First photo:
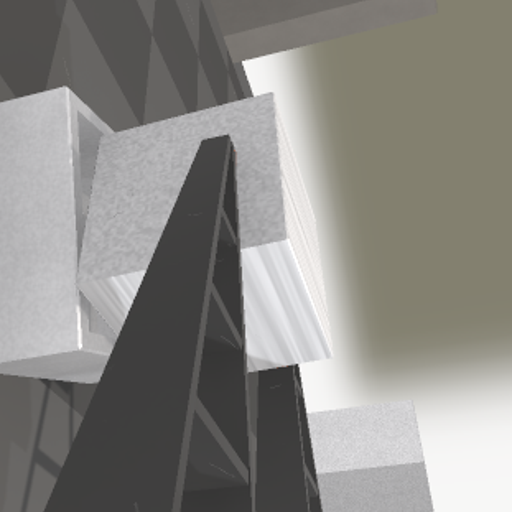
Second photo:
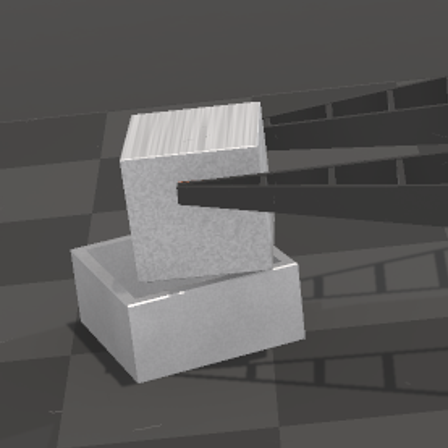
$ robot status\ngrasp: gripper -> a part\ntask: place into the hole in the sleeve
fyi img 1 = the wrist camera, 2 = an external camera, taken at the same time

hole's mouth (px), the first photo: (129, 243)
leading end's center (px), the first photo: (129, 263)
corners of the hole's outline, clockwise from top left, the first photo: (77, 109), (157, 183), (172, 354), (89, 331)
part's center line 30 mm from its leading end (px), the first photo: (278, 231)
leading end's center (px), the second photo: (208, 250)
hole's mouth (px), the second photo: (181, 255)
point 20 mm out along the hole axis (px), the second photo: (172, 187)
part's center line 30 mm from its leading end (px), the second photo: (194, 146)
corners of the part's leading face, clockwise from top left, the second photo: (148, 232), (274, 219), (273, 270), (138, 283)
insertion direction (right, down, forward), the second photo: [0.10, 0.92, 0.37]
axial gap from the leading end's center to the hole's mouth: 2.0 mm
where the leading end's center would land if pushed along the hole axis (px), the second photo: (209, 257)
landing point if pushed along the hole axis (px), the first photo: (119, 265)
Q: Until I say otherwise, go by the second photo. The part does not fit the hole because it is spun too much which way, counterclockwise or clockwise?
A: clockwise
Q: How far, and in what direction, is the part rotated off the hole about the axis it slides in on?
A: 24 degrees clockwise
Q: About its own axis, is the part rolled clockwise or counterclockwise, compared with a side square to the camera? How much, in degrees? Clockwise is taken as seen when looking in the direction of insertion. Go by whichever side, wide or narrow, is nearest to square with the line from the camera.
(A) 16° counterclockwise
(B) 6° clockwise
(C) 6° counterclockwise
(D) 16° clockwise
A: B
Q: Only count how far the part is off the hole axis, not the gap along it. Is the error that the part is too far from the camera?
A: No
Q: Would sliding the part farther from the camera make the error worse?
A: No
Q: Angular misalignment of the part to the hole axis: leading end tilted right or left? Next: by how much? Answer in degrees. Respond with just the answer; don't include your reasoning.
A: right, 1°
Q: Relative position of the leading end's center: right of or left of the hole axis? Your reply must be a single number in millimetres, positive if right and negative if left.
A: 7.6
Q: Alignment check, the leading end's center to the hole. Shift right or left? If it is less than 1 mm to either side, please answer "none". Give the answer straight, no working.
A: left
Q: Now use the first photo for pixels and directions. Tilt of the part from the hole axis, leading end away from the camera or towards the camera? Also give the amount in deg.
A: 0°
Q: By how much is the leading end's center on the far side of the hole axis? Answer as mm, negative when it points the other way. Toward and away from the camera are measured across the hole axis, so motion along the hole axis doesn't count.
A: -7.5
